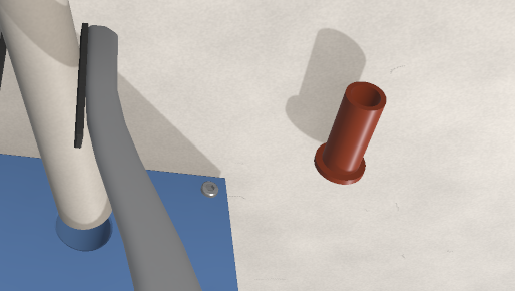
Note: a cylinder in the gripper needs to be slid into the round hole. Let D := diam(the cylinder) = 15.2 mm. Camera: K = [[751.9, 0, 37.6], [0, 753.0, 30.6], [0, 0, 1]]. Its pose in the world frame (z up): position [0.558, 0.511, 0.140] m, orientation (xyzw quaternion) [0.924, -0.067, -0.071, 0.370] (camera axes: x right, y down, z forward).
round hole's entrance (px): (83, 224)
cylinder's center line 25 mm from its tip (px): (69, 147)
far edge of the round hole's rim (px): (88, 201)
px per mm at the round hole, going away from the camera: 3.0
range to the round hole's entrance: 22.3 cm
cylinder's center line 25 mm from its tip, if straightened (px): (96, 148)
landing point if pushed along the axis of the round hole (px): (79, 234)
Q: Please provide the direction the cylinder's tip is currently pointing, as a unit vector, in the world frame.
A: [0.02, -1.00, 0.01]
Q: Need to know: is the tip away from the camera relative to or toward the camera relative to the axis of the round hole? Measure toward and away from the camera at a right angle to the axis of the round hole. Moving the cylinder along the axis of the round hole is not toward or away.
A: toward
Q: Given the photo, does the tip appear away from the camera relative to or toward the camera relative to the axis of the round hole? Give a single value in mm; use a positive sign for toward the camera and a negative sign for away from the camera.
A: +3.4
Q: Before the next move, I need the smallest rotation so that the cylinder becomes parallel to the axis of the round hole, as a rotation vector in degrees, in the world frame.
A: [1, 0, -15]
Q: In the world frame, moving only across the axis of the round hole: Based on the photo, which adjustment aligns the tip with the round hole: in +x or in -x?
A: +x
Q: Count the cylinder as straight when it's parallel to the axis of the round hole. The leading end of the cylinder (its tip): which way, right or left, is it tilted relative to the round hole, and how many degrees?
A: Right, 15°
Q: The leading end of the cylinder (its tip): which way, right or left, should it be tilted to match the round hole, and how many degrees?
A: Left, 15°
